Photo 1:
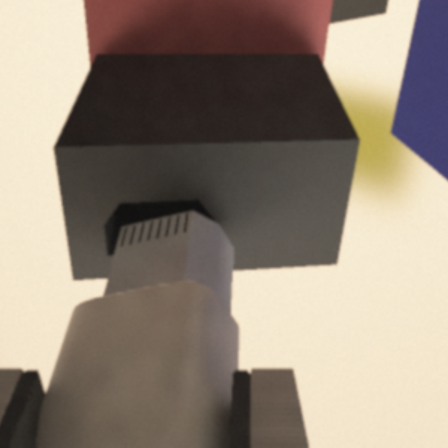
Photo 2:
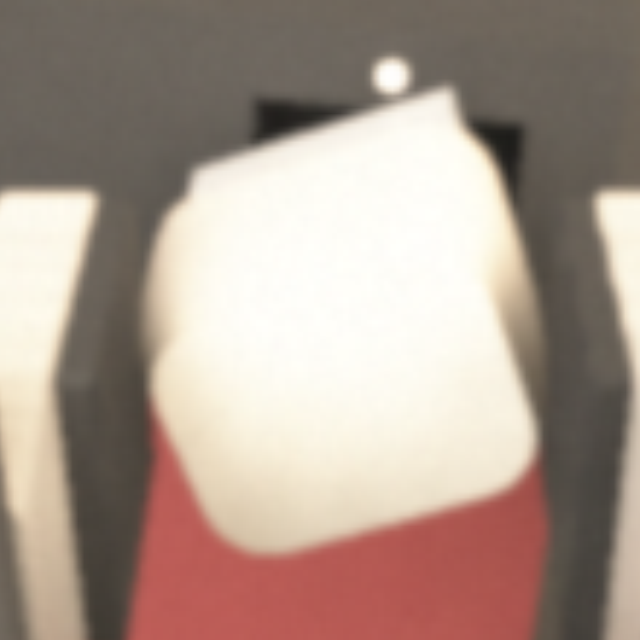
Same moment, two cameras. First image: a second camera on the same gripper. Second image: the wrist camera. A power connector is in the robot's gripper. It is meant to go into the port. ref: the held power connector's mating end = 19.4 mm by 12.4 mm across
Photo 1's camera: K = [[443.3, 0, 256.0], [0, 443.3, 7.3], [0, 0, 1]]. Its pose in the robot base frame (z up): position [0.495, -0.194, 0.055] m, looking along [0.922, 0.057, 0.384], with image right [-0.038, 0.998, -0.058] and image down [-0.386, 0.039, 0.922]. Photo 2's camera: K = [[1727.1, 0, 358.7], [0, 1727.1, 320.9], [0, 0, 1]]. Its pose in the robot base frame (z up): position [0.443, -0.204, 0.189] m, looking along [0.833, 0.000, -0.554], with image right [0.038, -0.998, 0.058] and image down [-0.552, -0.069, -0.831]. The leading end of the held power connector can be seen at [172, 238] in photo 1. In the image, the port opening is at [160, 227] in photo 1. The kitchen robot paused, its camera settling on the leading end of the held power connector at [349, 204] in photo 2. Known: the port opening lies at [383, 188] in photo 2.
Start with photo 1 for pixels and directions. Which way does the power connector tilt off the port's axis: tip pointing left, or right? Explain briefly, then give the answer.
Tip at [172, 238]
20 mm back along its center line: [149, 371]
If it were straight, that would be at [162, 361]
The difference has a component of 12.3 px left
At about 7.23 px/mm, that's 12.3 / 7.23 = 1.7 mm
Its rear end leans asin(1.7 / 20) = 5° that way, so its tip points right
So: right
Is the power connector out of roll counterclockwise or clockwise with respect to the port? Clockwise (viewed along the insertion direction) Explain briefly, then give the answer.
Across its tip, its midline runs from [124, 248] to [221, 227]
Matched to the port, that would run from [118, 236] to [225, 240]
So it's rolled about 23° counterclockwise
So: counterclockwise
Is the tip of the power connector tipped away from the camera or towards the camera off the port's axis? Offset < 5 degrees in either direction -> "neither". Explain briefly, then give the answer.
Tip at [172, 238]
20 mm back along its center line: [149, 371]
If it were straight, that would be at [162, 361]
The difference has a component of 11.6 px away from the camera
At about 4.39 px/mm, that's 11.6 / 4.39 = 2.6 mm
Its rear end leans asin(2.6 / 20) = 7° that way, so its tip points towards the camera
So: towards
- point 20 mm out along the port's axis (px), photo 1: [147, 344]
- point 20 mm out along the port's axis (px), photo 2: [354, 336]
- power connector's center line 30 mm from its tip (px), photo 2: [345, 402]
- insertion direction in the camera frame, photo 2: [0.11, -0.55, 0.83]
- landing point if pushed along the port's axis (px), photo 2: [353, 187]
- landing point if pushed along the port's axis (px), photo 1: [172, 226]
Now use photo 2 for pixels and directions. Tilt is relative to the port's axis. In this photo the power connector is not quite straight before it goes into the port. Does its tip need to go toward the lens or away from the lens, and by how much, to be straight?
Toward the lens, 8°
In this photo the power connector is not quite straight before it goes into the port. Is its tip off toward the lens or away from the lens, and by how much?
Away from the lens, 8°
